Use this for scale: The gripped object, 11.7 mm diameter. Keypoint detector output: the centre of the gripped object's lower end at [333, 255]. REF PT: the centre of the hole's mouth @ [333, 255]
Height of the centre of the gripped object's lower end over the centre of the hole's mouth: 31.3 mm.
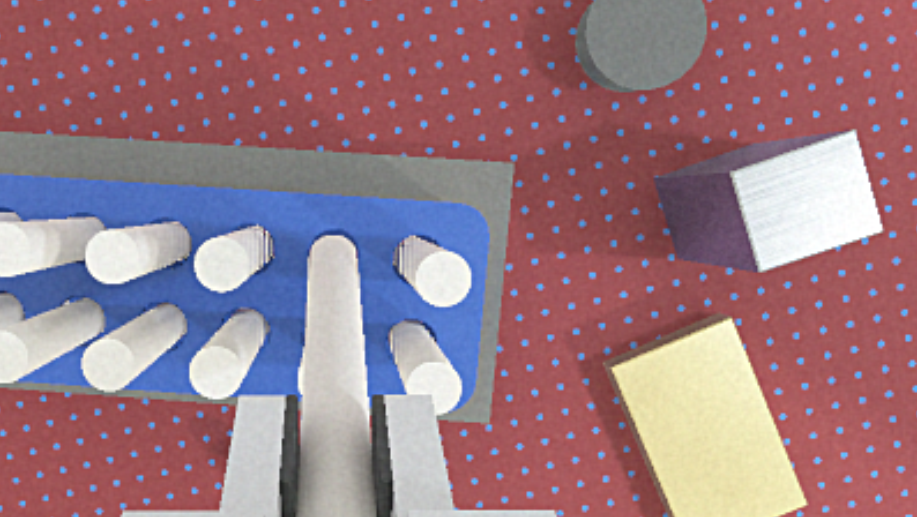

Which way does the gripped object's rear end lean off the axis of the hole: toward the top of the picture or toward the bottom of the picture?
Down

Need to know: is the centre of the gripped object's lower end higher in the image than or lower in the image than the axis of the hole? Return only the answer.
Higher

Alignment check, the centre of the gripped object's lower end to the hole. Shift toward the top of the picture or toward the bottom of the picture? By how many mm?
Down, 1.7 mm

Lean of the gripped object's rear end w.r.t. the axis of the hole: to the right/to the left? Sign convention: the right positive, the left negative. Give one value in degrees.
1
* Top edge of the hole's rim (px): [333, 229]
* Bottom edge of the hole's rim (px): [333, 280]
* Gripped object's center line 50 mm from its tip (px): [334, 358]
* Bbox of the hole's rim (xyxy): [308, 229, 358, 280]
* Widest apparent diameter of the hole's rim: 51 px
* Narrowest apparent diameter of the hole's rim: 50 px
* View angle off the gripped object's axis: 23°
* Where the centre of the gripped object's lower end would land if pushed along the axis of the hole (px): [333, 248]
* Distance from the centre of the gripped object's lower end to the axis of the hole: 1.7 mm
